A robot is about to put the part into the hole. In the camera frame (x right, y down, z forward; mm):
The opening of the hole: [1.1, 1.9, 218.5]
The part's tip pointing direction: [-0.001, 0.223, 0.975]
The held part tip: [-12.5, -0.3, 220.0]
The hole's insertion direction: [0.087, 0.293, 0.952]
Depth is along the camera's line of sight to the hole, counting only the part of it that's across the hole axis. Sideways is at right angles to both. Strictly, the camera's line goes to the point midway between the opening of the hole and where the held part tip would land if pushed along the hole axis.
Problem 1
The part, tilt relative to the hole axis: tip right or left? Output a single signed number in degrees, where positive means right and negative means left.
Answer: -3

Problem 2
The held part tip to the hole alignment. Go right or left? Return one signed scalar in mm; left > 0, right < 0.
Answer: -12

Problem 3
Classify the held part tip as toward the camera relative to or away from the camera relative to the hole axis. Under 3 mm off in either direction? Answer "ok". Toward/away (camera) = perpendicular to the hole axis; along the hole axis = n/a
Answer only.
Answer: away

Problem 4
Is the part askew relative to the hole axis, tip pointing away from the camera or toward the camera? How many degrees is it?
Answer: 6° away
